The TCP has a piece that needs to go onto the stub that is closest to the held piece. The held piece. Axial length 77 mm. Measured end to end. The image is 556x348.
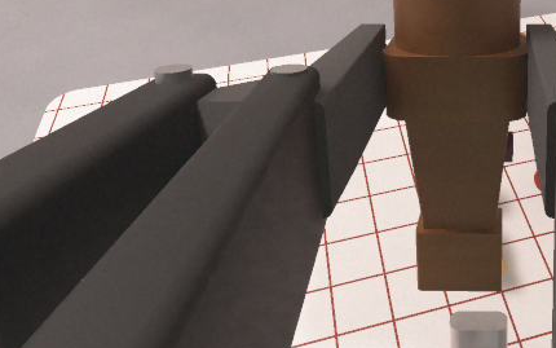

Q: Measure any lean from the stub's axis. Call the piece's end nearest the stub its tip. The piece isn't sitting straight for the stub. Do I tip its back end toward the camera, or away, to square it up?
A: Toward
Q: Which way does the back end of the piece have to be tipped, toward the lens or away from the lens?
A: Toward the lens
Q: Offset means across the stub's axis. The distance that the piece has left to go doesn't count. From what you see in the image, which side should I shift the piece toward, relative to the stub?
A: The right
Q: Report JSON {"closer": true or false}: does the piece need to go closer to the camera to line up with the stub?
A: {"closer": true}
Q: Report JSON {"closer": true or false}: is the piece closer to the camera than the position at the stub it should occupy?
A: {"closer": false}
